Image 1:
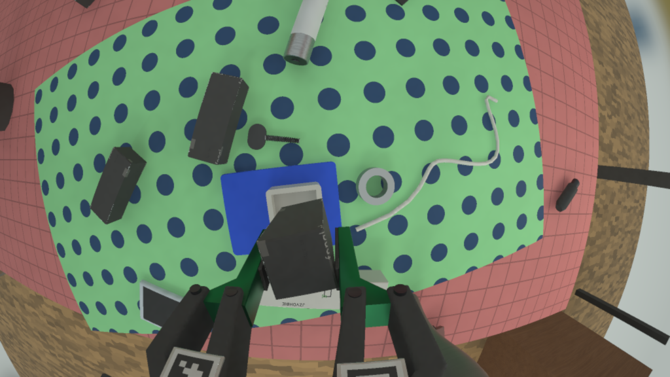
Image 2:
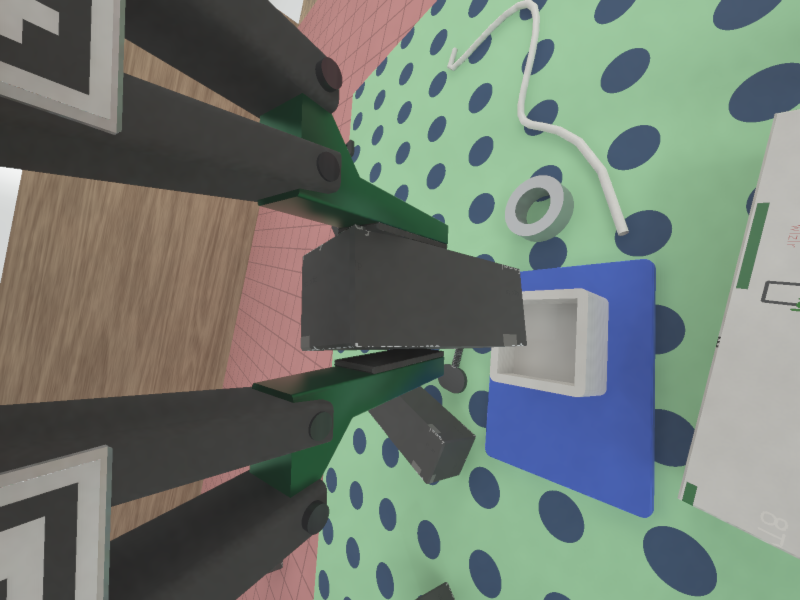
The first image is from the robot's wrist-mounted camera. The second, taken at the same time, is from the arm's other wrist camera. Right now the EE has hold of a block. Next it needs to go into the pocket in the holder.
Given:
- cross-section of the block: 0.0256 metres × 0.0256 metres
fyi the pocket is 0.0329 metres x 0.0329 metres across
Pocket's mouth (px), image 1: (296, 214)
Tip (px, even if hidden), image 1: (306, 222)
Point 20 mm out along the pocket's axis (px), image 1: (295, 221)
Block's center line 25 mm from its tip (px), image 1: (304, 234)
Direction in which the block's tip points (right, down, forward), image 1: [-0.05, -0.13, 0.99]
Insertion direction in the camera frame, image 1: [-0.12, -0.12, 0.99]
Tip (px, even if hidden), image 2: (491, 311)
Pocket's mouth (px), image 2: (534, 338)
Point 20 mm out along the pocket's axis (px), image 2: (507, 334)
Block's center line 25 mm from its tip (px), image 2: (444, 306)
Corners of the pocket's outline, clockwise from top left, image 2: (501, 300), (577, 298), (574, 386), (496, 373)
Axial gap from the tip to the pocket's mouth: 29 mm
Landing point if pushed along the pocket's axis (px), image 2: (533, 320)
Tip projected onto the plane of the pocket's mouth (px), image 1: (306, 212)
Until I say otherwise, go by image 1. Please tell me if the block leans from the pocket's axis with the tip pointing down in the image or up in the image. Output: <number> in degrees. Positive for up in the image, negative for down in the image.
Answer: 0
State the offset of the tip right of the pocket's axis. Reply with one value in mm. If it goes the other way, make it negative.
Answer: 7
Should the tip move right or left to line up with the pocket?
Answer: Left
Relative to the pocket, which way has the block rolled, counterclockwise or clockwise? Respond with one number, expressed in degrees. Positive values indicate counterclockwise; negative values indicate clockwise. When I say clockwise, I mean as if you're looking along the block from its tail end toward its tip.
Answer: 7
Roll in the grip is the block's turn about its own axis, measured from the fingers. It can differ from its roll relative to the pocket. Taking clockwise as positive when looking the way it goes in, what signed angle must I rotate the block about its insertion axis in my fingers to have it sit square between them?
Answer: 10°
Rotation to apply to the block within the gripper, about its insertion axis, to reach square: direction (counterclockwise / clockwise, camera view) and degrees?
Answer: clockwise, 10°
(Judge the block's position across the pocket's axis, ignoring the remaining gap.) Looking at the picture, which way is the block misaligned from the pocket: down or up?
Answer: Up
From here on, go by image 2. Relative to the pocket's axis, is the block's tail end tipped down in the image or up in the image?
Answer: Down
